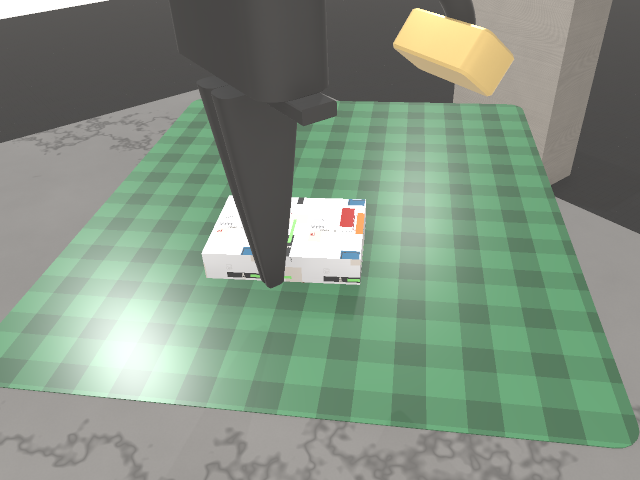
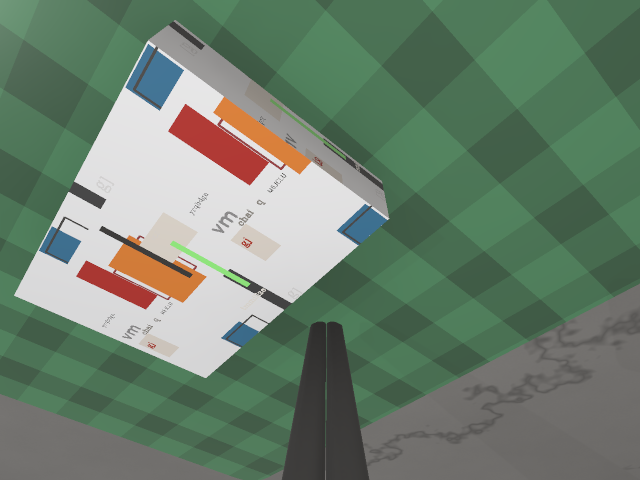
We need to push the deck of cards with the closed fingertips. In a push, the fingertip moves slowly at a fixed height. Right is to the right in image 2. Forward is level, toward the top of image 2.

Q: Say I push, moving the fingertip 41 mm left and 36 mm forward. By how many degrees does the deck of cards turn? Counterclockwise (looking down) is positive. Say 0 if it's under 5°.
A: 0

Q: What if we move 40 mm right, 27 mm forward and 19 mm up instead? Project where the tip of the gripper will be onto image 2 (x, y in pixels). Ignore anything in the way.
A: [491, 319]

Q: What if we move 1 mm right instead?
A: [330, 329]

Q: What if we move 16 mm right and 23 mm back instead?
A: [372, 372]

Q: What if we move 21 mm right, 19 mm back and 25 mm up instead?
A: [394, 435]
